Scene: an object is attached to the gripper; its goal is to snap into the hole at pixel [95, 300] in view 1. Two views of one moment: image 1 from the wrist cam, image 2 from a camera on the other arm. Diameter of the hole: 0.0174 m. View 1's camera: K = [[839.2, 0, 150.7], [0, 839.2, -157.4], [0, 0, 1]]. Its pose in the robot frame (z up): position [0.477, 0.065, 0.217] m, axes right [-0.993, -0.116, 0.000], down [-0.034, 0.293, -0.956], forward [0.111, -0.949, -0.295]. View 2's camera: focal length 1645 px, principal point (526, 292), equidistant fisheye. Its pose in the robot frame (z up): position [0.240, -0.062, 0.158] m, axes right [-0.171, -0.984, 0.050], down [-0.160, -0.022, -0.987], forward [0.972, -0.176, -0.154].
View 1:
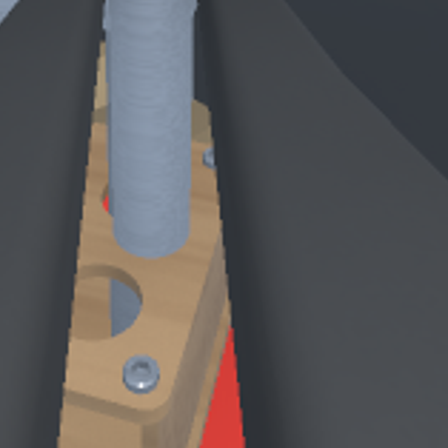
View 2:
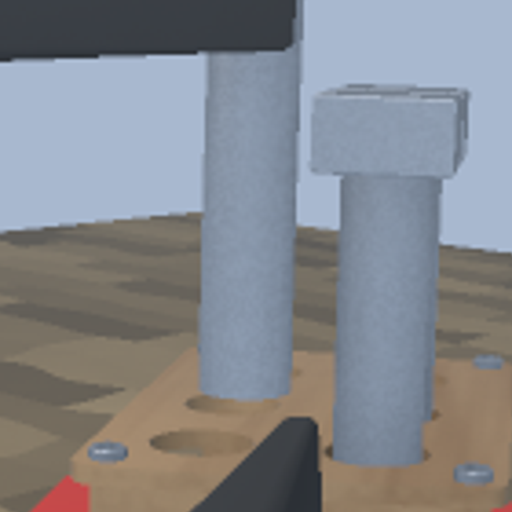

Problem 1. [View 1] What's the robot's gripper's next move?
Shift the object 10.5 mm left and 5.3 mm towards the camera. Then slide it straight in.
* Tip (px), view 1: (151, 228)
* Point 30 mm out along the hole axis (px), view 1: (92, 163)
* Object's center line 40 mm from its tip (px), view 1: (151, 39)
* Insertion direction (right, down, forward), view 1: [0.00, 0.96, 0.29]
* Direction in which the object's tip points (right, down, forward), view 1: [0.00, 0.96, 0.29]
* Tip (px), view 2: (245, 389)
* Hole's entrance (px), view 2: (201, 442)
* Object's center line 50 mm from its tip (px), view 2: (254, 67)
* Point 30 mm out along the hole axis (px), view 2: (204, 259)
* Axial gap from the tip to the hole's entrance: 11.1 mm
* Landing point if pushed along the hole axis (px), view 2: (244, 458)
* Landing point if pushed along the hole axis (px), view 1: (151, 276)
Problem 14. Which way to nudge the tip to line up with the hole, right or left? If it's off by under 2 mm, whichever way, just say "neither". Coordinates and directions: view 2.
Left
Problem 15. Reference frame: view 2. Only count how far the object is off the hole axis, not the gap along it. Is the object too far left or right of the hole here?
right
